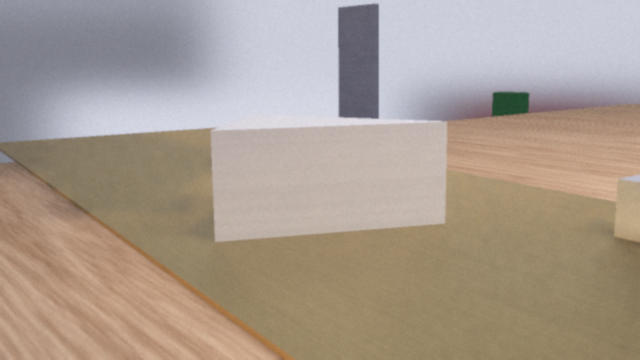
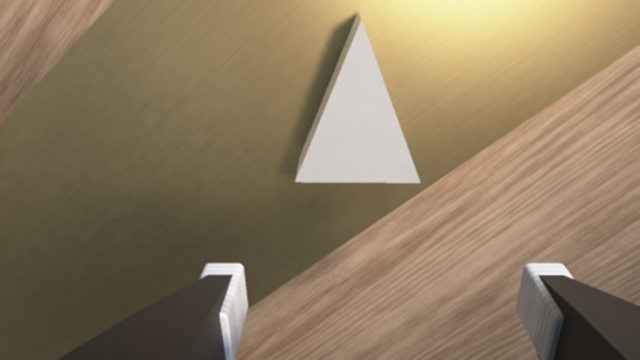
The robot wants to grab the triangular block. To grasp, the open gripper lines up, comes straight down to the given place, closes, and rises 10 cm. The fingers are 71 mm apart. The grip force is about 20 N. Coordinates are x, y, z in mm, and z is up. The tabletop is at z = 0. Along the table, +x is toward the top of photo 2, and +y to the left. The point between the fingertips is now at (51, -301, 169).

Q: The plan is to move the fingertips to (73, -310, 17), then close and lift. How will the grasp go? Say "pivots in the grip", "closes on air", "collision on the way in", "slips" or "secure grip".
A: secure grip

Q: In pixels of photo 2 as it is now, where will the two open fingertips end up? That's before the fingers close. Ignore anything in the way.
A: (311, 76) and (445, 74)
